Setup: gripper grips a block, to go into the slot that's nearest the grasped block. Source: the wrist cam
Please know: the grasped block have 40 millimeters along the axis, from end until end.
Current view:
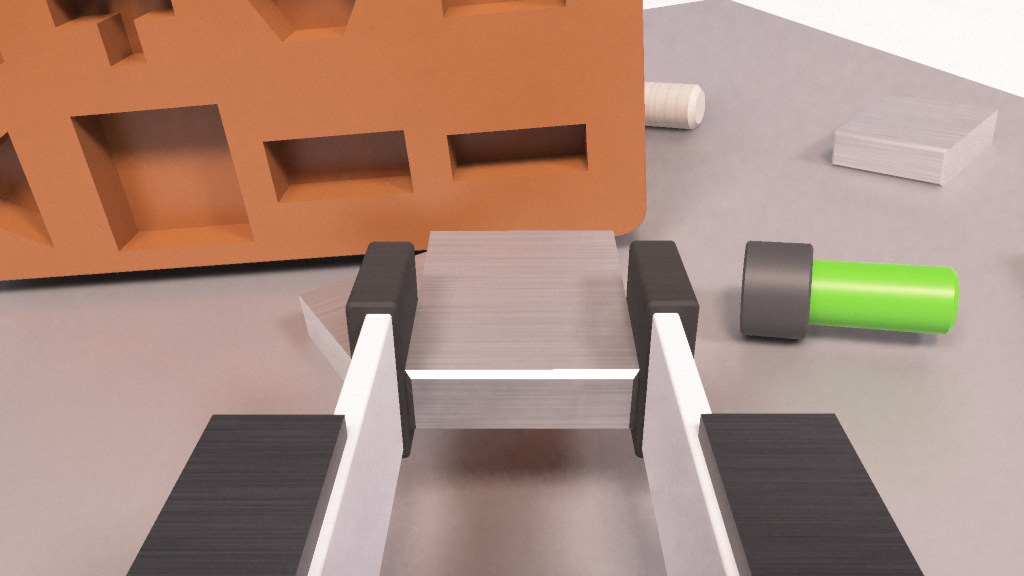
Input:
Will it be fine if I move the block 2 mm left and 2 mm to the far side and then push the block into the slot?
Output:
No. Tilt the block's rear end 4° to the near side, pivoting on its leading end. Twist it 5° counterclockwise, as seen from its rear end. Then make that move, and push it straight in.
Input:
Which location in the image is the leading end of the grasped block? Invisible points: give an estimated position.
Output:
[522, 254]
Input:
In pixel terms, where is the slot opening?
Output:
[518, 153]
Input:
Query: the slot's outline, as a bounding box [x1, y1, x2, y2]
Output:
[446, 123, 588, 181]
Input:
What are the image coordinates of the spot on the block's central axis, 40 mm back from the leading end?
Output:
[522, 402]
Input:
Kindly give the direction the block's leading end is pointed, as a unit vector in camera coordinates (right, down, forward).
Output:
[0.01, -0.55, 0.84]
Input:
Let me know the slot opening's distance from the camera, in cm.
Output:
20.2 cm
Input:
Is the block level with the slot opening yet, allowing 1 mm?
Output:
no
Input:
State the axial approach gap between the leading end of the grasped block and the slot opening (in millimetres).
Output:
56 mm
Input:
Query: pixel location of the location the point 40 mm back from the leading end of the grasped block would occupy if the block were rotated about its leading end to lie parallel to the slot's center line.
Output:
[516, 386]
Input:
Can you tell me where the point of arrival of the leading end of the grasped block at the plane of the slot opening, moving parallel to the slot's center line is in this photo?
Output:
[526, 147]
